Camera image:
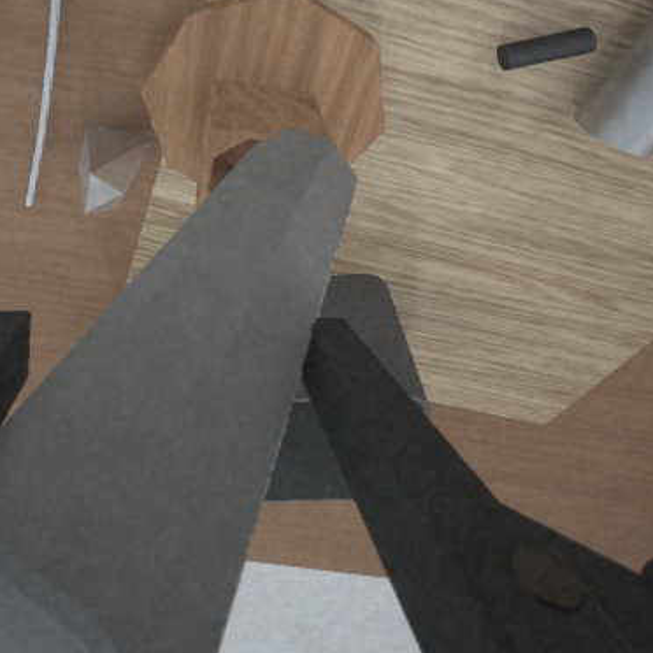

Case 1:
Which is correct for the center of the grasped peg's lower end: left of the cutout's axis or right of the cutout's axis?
Right
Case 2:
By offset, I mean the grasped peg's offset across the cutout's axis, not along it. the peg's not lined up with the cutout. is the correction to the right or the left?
to the left
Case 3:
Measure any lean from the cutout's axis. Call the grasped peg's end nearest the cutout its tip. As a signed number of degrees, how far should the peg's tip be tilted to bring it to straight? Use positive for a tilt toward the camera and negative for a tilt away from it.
+16°
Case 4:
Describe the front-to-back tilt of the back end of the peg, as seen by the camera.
Leaning toward the camera
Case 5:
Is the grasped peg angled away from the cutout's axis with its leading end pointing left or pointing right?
Right
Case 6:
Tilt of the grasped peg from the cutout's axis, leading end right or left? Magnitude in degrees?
Right, 19°
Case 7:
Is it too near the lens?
Yes
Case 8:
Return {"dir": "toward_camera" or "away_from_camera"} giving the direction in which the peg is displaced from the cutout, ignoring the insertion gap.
{"dir": "toward_camera"}
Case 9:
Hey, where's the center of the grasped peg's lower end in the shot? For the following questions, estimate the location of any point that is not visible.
(299, 180)
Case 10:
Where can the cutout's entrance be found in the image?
(258, 182)
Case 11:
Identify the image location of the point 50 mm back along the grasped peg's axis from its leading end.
(248, 272)
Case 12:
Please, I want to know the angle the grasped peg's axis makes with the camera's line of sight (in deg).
29°
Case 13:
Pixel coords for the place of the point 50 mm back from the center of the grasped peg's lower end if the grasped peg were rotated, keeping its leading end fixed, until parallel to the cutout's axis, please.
(328, 322)
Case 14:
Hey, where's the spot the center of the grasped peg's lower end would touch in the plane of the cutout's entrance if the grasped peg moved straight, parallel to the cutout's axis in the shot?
(293, 148)
